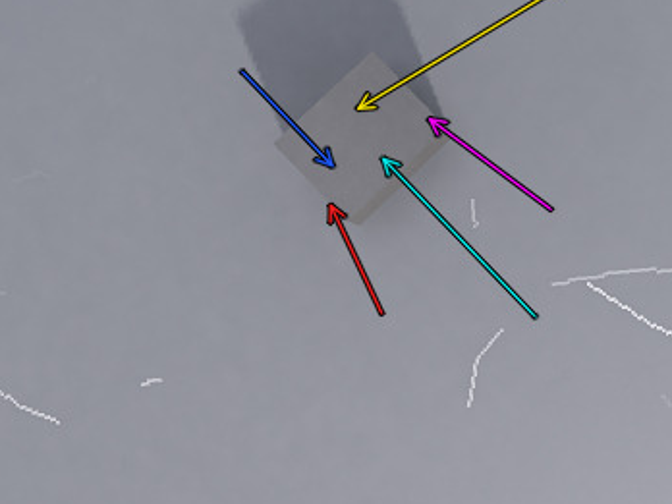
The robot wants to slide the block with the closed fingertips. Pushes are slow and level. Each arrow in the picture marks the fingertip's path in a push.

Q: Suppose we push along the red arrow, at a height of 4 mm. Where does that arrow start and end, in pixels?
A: From (381, 313) to (330, 205)

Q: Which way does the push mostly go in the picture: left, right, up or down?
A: up

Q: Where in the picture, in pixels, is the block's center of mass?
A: (365, 140)

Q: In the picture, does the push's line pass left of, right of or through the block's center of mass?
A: Left of it

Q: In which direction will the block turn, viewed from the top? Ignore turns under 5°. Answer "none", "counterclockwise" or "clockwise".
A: clockwise
